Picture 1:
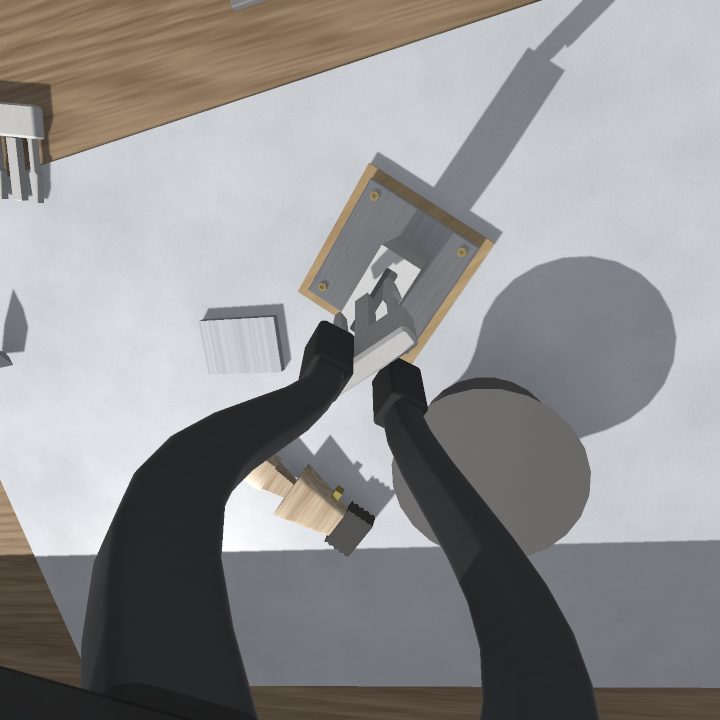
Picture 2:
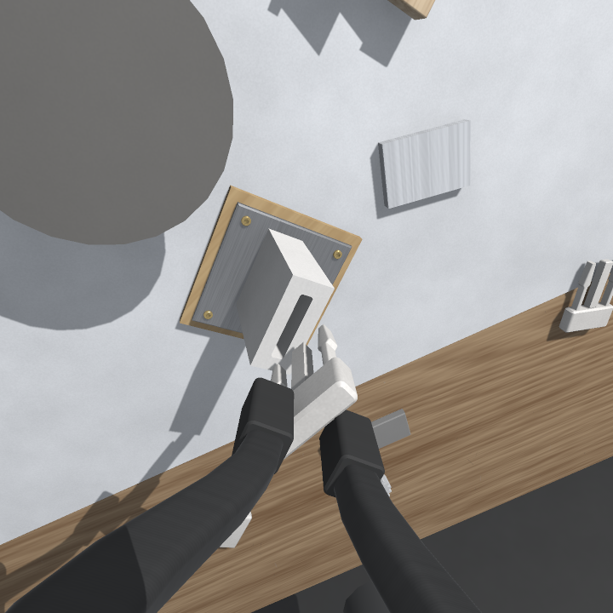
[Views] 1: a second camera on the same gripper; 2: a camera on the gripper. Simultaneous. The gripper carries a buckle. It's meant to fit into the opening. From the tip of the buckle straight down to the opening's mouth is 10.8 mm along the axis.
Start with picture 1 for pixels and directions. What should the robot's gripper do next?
Swing the buckle's rear end 12 degrees left and 12 degrees up in the image, pivoting on its tip. Twist it 23 degrees counterclockwise, as seen from its rear end. Shift the buckle 0.9 mm right and 2.6 mm down in the image. Then push it straight in.
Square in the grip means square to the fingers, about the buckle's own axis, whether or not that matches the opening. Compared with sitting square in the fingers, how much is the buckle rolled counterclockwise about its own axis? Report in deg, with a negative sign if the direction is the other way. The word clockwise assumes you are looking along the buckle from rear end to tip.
-23
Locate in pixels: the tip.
(365, 300)
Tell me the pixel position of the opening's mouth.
(373, 302)
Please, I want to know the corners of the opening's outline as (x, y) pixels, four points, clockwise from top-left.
(386, 267), (398, 274), (360, 336), (349, 328)
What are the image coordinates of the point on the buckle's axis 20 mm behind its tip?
(365, 325)
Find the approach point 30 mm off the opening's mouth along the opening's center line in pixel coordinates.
(355, 320)
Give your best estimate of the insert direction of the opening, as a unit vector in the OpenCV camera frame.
[0.21, -0.29, 0.93]
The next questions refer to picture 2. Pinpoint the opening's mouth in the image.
(291, 328)
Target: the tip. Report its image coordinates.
(301, 350)
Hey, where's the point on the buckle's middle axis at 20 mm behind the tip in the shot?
(302, 378)
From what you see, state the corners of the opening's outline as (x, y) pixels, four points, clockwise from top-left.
(301, 293), (313, 297), (282, 359), (270, 356)
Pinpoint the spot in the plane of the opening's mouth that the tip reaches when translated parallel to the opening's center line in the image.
(294, 333)
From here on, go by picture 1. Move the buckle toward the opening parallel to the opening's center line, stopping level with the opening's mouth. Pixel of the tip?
(370, 295)
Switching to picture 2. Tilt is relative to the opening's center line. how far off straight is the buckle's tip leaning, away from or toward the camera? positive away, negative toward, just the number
+14°
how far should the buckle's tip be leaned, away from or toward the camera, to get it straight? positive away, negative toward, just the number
-14°
